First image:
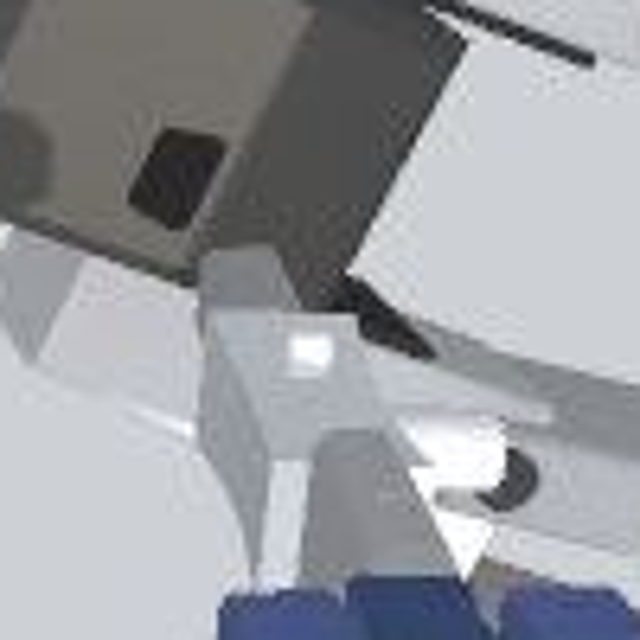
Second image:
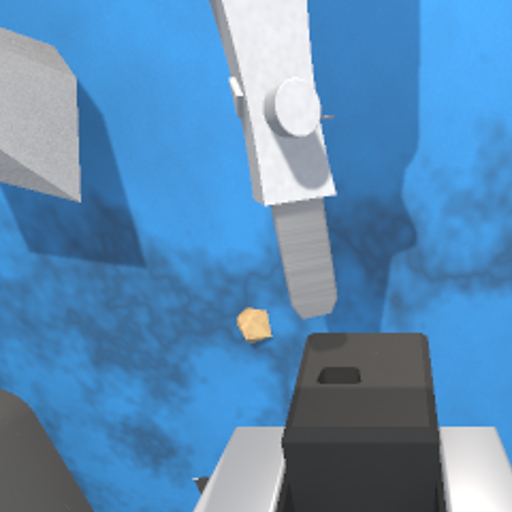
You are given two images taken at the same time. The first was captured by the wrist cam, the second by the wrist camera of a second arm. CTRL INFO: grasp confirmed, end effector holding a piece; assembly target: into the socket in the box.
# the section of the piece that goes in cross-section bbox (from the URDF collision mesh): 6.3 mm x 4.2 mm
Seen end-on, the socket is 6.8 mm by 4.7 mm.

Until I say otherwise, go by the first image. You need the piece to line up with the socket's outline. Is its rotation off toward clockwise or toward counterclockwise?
It's off toward counterclockwise.
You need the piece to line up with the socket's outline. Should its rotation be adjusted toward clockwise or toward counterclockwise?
It should be adjusted toward clockwise.
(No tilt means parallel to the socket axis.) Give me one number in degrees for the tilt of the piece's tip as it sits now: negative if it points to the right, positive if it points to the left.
-9°
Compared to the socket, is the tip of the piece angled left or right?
Right.
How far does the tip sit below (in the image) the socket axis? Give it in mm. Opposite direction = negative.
2.8
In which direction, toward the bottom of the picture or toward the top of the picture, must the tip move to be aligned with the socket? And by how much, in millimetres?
Up, 2.8 mm
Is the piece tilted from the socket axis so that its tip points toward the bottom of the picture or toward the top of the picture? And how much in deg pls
Up, 2°
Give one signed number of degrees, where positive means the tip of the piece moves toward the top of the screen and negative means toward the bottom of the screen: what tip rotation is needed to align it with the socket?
-2
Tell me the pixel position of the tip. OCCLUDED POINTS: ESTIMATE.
x=228, y=279
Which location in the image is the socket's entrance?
x=175, y=177
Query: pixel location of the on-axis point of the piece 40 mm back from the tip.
x=381, y=619
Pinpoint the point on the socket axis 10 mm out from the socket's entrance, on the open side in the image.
x=229, y=234
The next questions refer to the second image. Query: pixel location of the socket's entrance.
x=339, y=375
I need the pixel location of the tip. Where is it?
x=314, y=313
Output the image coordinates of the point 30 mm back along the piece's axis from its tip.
x=258, y=4
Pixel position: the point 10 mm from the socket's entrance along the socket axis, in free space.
x=334, y=312
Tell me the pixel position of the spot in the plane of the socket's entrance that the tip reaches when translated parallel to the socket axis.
x=322, y=379
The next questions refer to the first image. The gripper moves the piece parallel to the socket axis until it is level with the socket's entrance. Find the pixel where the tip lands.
x=172, y=218
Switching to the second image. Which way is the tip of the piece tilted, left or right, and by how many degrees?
Right, 4 degrees
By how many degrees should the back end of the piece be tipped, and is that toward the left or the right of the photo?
4°, toward the right.
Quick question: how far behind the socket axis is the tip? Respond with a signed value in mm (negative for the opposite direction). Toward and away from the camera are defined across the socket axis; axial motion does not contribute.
-0.7
